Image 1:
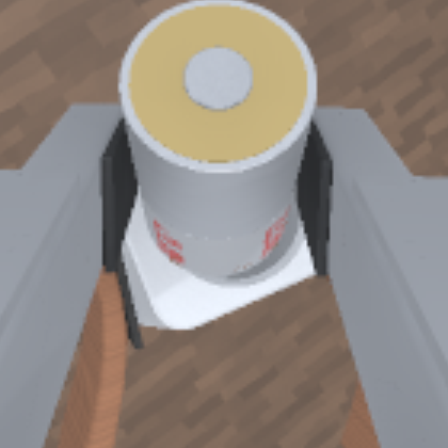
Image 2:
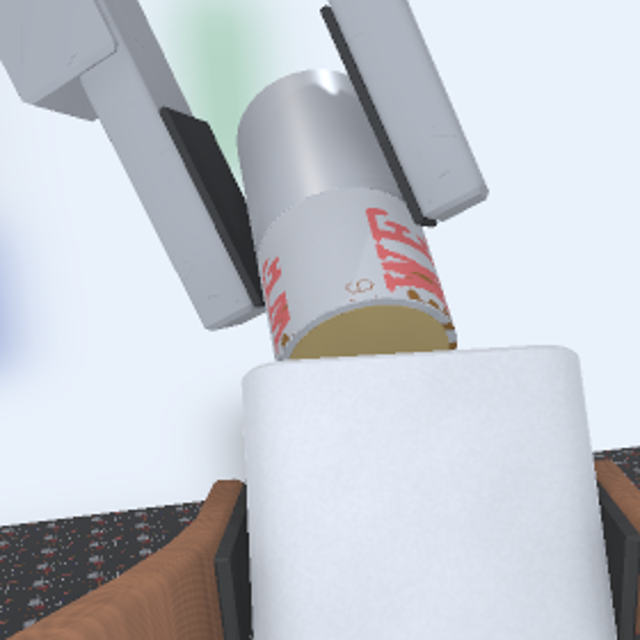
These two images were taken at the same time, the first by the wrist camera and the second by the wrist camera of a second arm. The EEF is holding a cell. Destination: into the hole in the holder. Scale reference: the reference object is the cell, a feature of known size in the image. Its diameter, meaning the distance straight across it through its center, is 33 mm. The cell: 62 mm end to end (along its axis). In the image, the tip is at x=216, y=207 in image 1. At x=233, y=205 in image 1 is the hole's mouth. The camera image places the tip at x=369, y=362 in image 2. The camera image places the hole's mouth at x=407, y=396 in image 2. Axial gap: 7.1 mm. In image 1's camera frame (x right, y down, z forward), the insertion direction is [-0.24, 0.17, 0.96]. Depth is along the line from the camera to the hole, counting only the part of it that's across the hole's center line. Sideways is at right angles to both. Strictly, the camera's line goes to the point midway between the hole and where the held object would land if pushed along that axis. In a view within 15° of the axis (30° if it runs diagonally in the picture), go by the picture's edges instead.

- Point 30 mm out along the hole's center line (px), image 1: x=270, y=188
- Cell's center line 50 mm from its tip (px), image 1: x=217, y=110
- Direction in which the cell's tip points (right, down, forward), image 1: [0.00, 0.40, 0.92]
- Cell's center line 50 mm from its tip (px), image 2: x=322, y=174
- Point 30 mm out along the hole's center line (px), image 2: x=393, y=241
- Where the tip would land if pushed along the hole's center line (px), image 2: x=372, y=400
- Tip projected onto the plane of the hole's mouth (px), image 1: x=209, y=211

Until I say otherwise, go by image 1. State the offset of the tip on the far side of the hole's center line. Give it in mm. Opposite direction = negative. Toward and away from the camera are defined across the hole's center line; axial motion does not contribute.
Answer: -6.2

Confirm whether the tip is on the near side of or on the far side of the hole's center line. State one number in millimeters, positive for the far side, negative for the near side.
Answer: -6.2

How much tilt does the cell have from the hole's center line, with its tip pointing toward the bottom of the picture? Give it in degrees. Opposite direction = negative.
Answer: 17.9

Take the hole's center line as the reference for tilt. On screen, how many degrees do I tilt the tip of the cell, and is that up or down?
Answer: 17.9°, up

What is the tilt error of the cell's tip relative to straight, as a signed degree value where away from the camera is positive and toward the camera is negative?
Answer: +6.1°

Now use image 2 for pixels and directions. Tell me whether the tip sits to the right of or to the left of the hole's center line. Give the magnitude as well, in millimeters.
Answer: Left, 6.3 mm

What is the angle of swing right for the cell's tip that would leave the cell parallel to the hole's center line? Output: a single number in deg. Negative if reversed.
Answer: -8.0

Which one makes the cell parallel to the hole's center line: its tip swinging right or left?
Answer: Left
